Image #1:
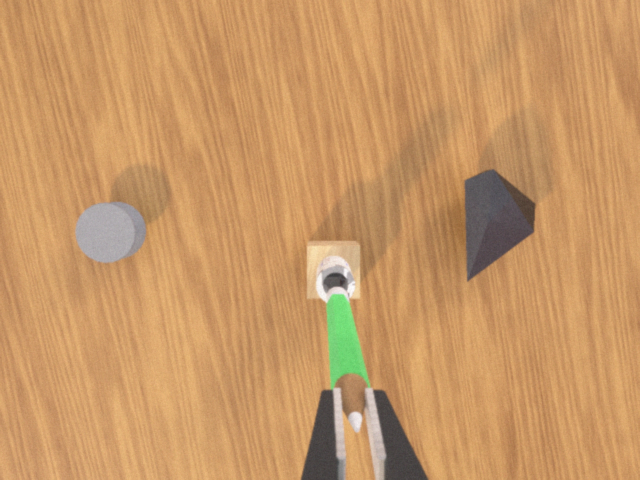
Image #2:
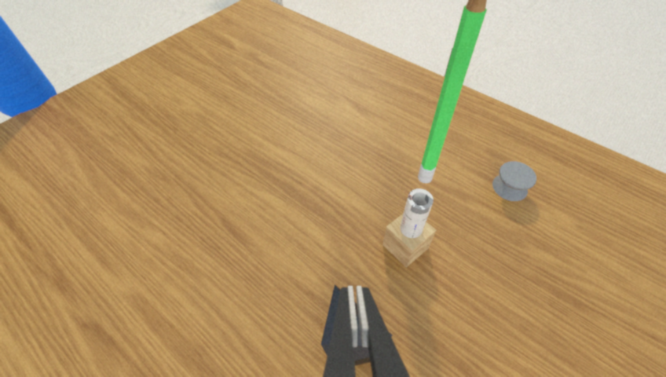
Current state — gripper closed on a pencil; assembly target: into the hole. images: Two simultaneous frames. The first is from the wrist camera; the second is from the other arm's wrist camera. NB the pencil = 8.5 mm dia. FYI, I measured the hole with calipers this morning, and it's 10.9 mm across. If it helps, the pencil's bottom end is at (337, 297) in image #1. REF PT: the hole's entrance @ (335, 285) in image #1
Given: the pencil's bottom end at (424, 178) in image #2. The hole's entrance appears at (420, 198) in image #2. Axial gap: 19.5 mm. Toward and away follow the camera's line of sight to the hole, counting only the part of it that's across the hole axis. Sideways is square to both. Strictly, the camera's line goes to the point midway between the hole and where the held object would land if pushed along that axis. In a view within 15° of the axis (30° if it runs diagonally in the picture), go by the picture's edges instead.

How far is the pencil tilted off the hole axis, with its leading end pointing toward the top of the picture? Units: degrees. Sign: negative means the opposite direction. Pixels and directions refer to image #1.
+0.3
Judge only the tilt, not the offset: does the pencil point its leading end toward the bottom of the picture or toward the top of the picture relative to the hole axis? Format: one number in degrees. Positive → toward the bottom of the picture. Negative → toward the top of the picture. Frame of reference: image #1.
-0.3
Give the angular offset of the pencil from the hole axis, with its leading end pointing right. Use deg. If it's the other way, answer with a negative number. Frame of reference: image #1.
0.0
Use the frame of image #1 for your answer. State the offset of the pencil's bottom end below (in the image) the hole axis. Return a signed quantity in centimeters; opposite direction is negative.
+0.1
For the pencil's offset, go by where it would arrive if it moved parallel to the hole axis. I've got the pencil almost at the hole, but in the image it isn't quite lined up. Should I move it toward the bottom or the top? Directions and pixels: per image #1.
top
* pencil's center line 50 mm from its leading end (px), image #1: (341, 329)
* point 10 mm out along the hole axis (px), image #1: (336, 289)
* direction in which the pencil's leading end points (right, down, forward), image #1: [0.00, -0.10, 1.00]
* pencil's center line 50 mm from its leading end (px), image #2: (443, 114)
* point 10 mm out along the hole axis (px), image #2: (423, 189)
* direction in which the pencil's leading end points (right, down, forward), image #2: [0.01, 0.59, 0.81]
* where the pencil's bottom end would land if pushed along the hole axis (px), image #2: (418, 197)
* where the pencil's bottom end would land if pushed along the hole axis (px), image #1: (335, 288)
